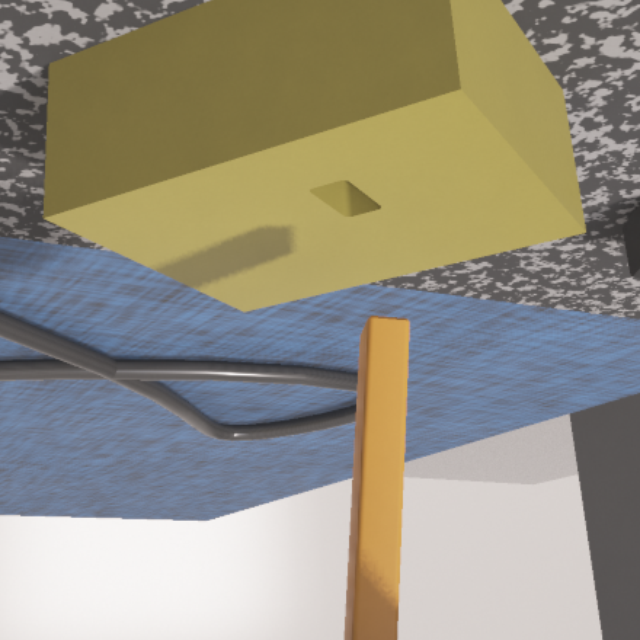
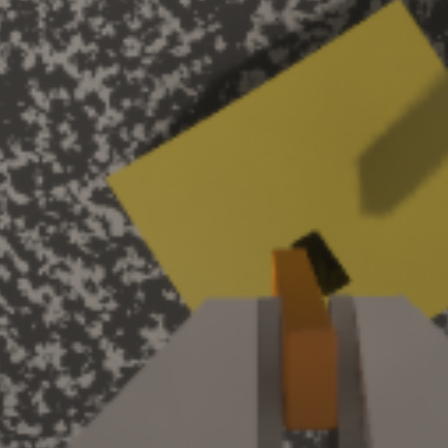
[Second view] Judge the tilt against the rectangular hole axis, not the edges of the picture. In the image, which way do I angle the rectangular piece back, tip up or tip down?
Tip up
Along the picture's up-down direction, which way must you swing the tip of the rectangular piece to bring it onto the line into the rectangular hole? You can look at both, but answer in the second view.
Upward
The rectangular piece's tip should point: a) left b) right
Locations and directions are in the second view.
b
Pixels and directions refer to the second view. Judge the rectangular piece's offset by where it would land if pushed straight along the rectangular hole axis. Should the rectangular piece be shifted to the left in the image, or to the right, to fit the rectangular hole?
It should be shifted to the right.
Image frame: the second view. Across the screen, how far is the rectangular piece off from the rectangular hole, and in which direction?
4 mm to the left
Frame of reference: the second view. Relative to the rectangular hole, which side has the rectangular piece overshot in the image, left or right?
Left
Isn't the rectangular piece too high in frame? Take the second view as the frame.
Yes
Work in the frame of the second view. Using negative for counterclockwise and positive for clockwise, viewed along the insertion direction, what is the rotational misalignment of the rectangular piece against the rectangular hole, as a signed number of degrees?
+32.1°
